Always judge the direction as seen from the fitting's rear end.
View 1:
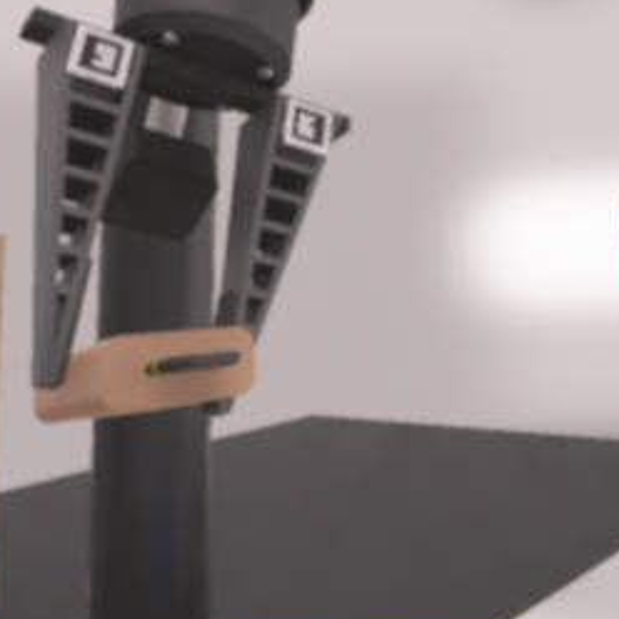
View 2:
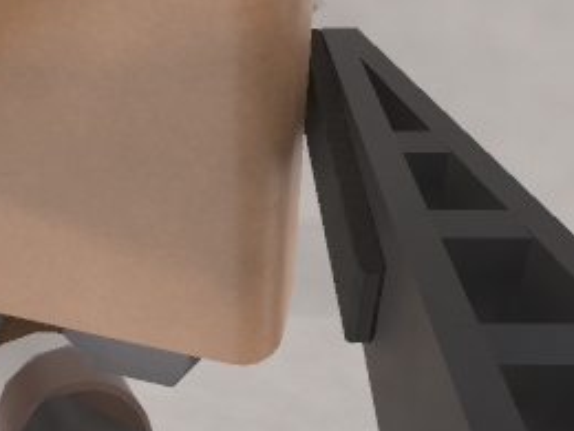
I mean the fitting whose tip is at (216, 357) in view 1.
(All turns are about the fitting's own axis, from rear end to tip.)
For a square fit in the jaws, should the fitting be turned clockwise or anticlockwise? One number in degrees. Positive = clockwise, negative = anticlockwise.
-15
